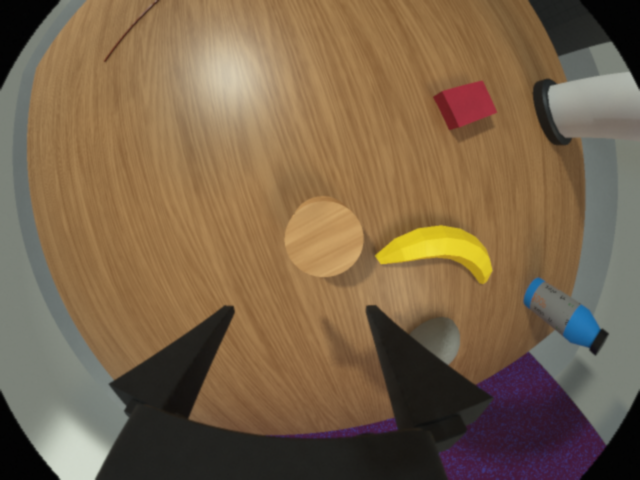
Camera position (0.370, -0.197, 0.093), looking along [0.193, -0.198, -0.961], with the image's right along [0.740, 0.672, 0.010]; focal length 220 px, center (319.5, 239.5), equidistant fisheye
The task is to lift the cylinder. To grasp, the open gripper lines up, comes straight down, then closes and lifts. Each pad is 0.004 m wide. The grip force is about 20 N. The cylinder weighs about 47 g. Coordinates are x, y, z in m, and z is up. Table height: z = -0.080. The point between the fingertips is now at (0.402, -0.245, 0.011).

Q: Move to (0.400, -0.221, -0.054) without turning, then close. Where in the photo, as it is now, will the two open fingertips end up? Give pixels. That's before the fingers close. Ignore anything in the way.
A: (282, 234) and (368, 233)

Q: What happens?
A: It's held firmly, and lifts cleanly.
